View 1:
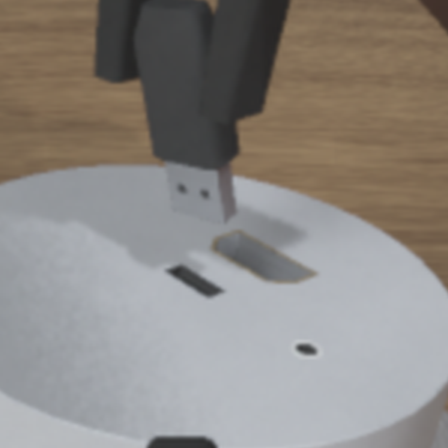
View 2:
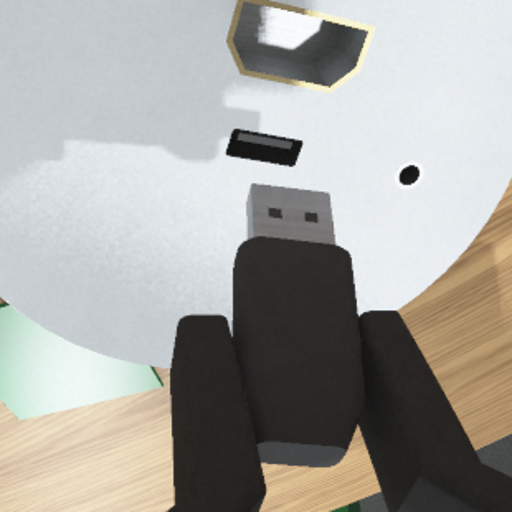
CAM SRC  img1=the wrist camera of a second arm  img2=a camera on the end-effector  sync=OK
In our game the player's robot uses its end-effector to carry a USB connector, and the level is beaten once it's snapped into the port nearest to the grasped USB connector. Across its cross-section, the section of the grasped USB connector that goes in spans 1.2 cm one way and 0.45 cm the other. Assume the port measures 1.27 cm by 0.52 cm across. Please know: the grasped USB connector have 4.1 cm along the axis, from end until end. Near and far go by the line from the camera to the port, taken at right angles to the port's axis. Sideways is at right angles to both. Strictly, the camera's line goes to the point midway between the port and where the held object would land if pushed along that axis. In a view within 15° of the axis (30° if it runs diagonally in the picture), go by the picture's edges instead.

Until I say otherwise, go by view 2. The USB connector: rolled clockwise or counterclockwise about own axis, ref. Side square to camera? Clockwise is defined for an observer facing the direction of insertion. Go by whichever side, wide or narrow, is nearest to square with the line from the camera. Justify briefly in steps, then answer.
Across its leading end, its midline runs from (248, 192) to (326, 202)
Square to the camera, that would run from (248, 200) to (327, 194)
So it's rolled about 15° clockwise
Final answer: Clockwise

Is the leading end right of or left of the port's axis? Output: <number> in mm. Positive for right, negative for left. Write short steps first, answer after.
Leading end at (287, 197), port at (264, 148)
Gap along the axis ≈ 14.6 mm
Pushed straight in, it lands at (264, 148)
Its miss has a component of 0.0 px right
Scale that way ≈ 6.0 px/mm
Offset = 0.0 / 6.0 = 0.0 mm
Final answer: 0.0

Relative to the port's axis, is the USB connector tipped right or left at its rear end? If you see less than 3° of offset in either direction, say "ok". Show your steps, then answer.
Leading end at (287, 197)
30 mm back along its center line: (296, 373)
If it were straight, that would be at (349, 340)
The difference has a component of 62.7 px left
At about 8.28 px/mm, that's 62.7 / 8.28 = 7.6 mm
Its rear end leans asin(7.6 / 30) = 15° that way, so its leading end points right
Final answer: Left

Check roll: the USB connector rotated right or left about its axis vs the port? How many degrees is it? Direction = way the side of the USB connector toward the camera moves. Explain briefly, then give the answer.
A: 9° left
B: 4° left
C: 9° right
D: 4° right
Across its leading end, its midline runs from (248, 192) to (326, 202)
Matched to the port, that would run from (250, 188) to (324, 206)
So it's rolled about 9° left
Final answer: A

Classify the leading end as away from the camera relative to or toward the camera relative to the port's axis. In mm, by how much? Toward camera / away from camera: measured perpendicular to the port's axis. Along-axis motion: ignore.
0.0 mm

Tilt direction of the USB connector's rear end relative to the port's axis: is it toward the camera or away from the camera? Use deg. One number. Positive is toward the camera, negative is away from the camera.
-6

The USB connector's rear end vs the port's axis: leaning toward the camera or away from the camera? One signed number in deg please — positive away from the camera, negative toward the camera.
6
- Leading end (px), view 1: (204, 212)
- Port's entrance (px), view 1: (194, 281)
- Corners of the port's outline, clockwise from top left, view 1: (162, 270), (181, 264), (227, 291), (208, 298)
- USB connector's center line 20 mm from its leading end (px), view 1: (190, 114)
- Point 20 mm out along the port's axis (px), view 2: (297, 218)
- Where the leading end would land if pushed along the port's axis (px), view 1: (194, 281)
